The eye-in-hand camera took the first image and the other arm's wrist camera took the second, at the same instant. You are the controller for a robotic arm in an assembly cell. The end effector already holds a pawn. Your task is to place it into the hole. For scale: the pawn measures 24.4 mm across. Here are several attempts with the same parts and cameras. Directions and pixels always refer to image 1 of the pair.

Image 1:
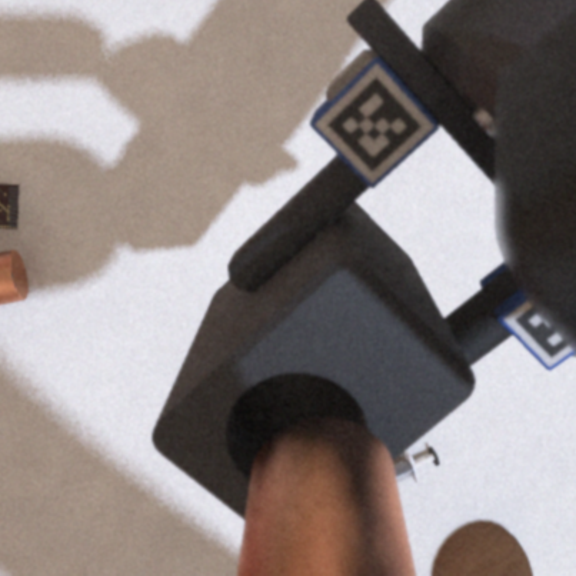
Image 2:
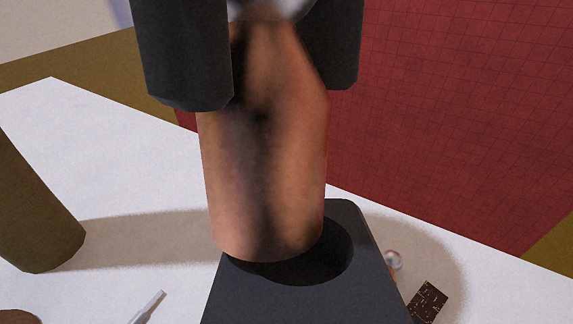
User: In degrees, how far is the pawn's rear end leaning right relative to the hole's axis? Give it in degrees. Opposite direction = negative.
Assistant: 0
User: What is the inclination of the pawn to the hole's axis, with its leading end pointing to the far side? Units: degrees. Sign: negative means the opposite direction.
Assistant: 0
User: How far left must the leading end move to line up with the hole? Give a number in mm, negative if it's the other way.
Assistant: 4.7
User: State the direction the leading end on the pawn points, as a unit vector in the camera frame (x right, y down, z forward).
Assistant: [-0.03, -0.27, 0.96]

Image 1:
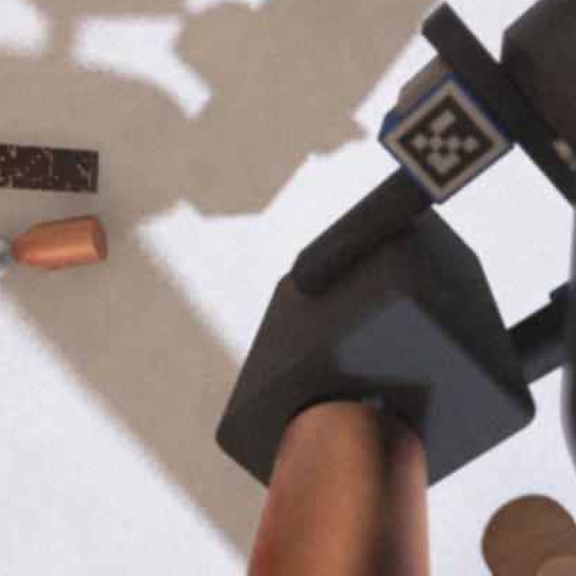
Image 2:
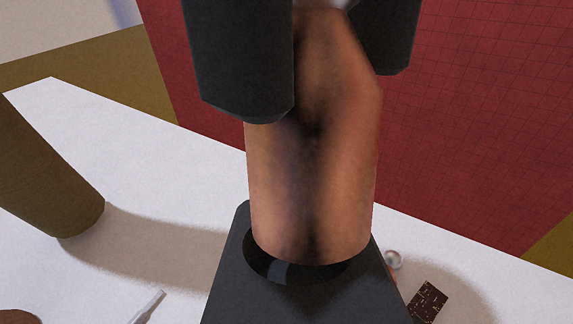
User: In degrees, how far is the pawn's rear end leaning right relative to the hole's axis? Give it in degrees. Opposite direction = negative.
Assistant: -2
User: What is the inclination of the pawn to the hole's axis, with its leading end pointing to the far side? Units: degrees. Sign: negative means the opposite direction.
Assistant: -4
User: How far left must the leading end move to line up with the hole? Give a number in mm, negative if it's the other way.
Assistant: 0.2
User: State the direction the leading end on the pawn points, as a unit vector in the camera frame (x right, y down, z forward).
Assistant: [0.13, -0.42, 0.90]

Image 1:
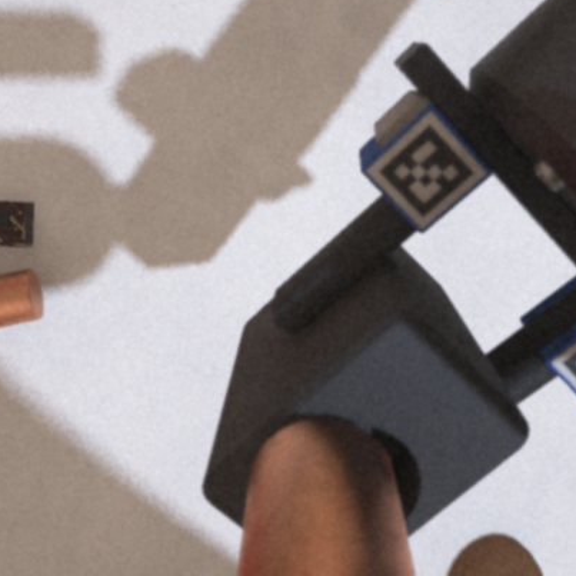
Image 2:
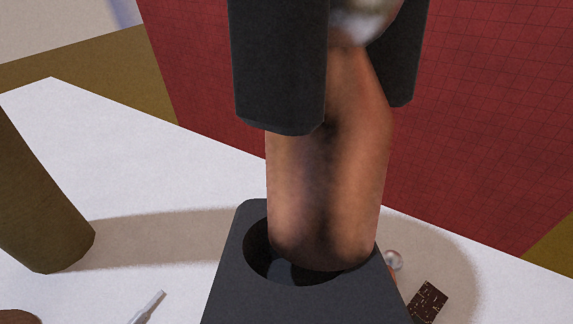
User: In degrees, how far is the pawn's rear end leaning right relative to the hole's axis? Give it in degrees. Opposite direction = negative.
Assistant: 0
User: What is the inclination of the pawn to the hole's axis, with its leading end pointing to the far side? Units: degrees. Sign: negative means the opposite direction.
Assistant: 1
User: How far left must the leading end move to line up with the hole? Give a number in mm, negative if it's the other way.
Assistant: -4.7
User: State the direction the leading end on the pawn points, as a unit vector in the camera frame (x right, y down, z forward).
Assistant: [-0.04, -0.26, 0.96]

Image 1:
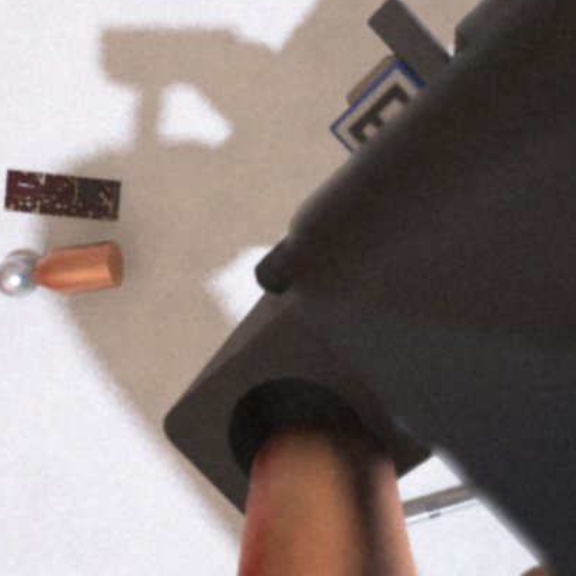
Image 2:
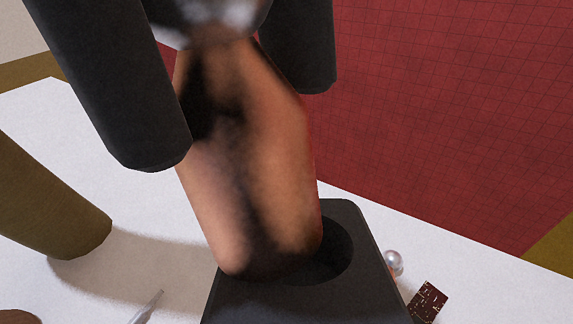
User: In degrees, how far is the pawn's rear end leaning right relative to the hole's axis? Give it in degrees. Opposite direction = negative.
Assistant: 12
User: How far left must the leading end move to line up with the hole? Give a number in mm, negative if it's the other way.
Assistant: 6.2
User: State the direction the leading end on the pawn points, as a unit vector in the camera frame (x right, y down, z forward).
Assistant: [-0.03, -0.28, 0.96]
